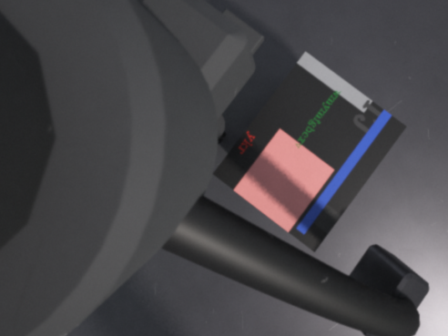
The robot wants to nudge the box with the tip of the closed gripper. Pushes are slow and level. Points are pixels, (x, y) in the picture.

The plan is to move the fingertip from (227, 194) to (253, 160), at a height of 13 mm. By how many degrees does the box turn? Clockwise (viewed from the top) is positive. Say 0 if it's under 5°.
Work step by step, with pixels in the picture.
In the picture, it goes mostly up.
The center of mass is at (303, 147). Projected to the push's height, it's at (299, 146).
The push's line passes left of the center of mass.
Pushing up, left of the center of mass, turns it clockwise.
Answer: 13
